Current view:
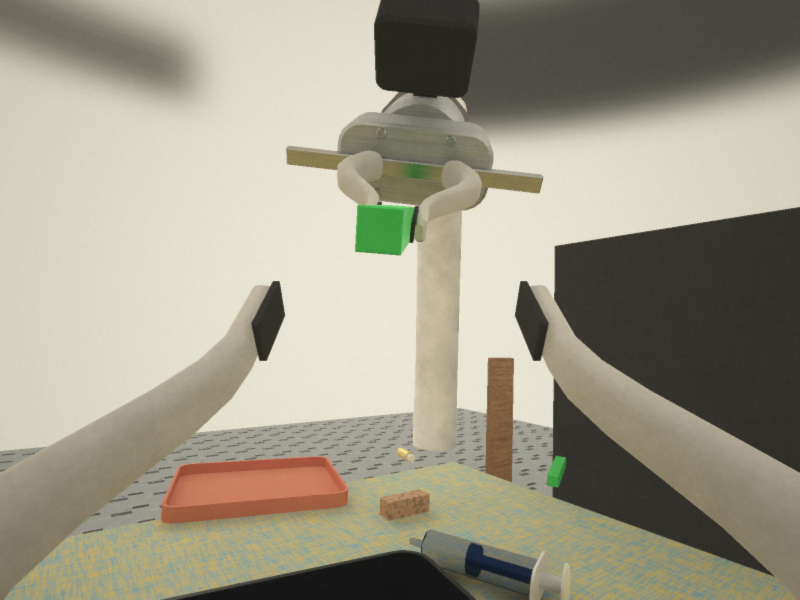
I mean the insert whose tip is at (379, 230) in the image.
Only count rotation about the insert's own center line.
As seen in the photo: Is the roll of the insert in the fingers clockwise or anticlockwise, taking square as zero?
Anticlockwise
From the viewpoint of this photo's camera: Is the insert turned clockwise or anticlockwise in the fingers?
Anticlockwise
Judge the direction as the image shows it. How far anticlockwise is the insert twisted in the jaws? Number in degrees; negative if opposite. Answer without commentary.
2
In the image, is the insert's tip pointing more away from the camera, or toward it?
Toward
